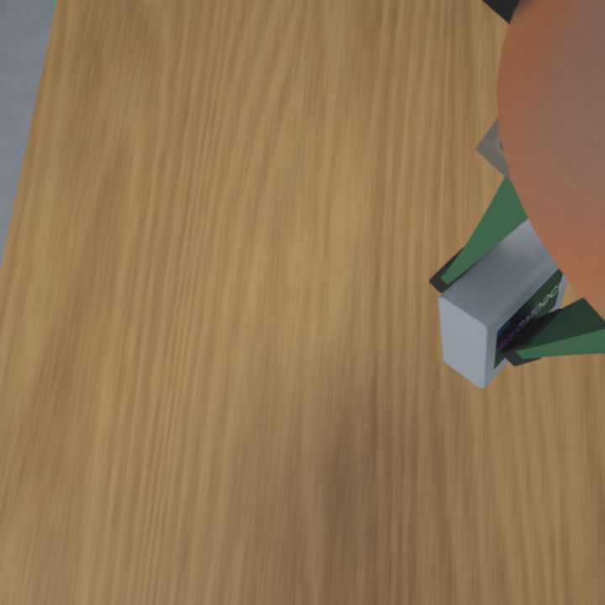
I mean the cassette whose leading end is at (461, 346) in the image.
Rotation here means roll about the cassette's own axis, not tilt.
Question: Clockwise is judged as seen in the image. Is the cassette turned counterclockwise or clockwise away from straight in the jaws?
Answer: Counterclockwise
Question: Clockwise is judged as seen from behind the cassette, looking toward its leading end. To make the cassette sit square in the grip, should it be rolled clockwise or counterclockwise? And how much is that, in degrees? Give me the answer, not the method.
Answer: 27 degrees counterclockwise
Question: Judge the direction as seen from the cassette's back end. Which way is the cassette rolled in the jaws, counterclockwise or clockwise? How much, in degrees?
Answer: 27 degrees clockwise
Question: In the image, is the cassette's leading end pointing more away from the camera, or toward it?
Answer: Toward
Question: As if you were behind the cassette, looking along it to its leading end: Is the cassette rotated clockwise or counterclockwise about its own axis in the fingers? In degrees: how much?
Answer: 27 degrees clockwise
